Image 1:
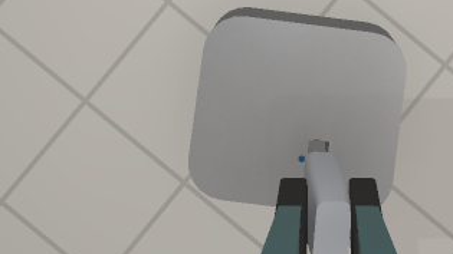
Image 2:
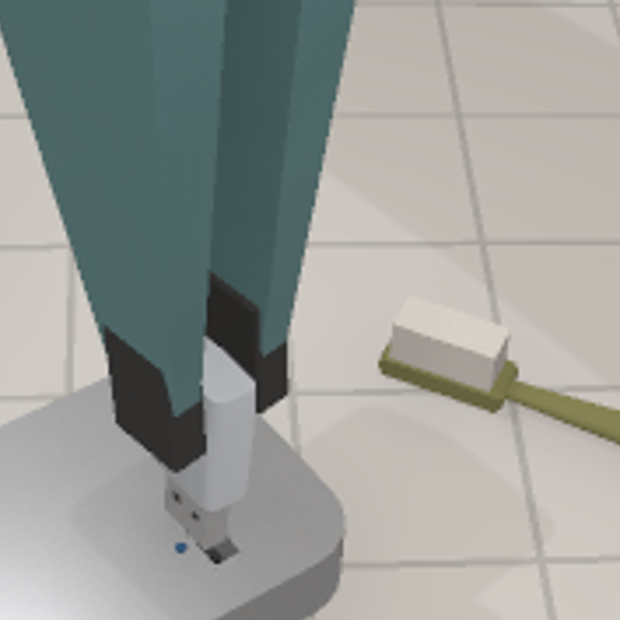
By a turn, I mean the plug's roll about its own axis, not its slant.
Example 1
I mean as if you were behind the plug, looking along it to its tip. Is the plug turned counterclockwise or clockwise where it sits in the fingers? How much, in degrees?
6 degrees clockwise
